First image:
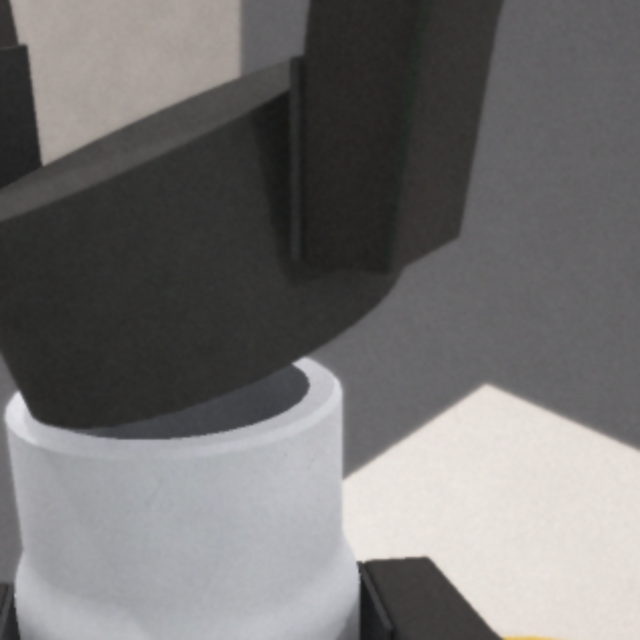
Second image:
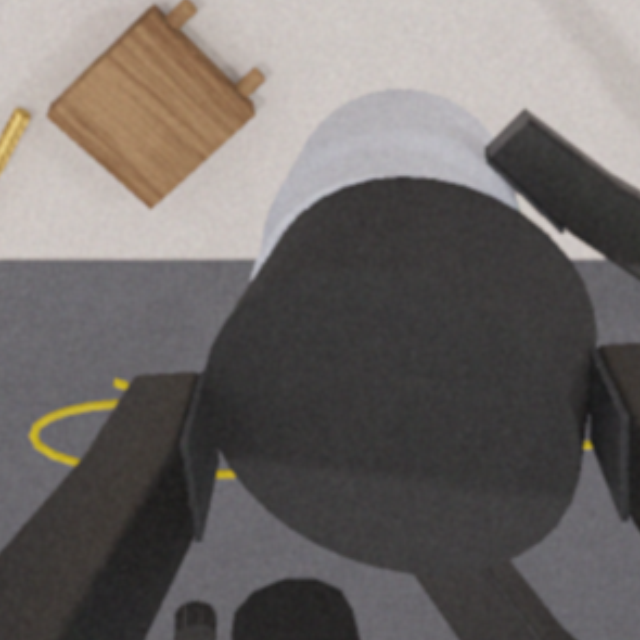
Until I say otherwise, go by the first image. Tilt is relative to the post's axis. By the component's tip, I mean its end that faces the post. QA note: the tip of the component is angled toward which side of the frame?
Right
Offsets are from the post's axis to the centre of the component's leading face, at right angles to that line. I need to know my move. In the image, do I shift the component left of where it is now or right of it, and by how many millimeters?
Left of it, 4.6 mm
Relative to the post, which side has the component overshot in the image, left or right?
Right
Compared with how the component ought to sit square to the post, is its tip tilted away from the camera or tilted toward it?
Away from the camera
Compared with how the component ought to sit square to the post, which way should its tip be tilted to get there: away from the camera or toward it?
Toward it
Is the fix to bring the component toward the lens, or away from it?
Away from the lens, 2.4 mm.
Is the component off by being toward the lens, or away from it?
Toward the lens, 2.4 mm.
